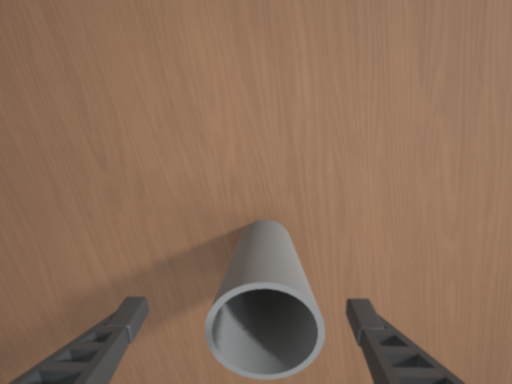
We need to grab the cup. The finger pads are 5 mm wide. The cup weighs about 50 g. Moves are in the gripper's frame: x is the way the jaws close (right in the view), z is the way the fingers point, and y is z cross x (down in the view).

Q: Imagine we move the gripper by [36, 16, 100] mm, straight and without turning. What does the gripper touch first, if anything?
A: The cup

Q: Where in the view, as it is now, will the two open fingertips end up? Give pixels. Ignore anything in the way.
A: [250, 233] and [357, 233]

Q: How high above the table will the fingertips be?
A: 17 mm
